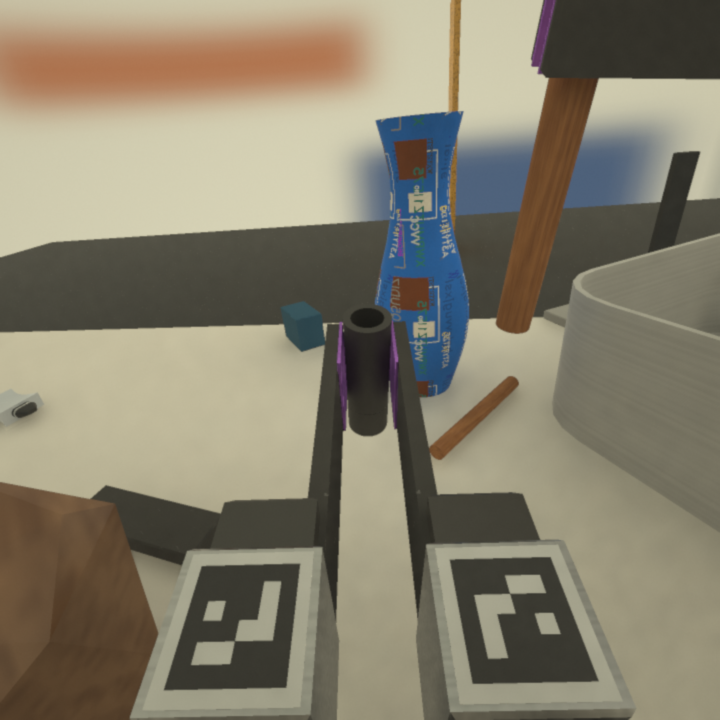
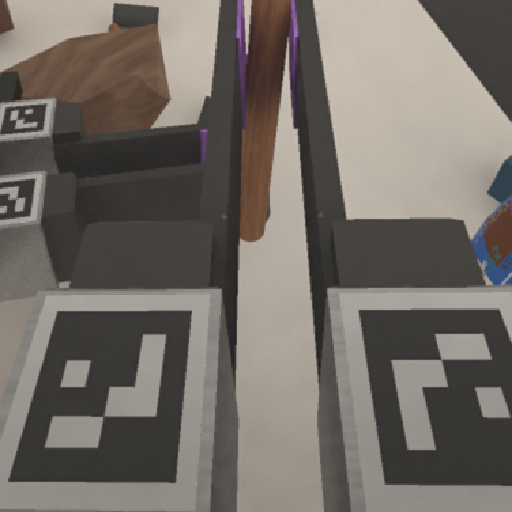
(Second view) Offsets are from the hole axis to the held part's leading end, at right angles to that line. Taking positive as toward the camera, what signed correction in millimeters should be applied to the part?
-33 mm
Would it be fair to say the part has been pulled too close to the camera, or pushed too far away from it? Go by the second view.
pulled
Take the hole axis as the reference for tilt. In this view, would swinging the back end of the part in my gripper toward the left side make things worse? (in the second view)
No
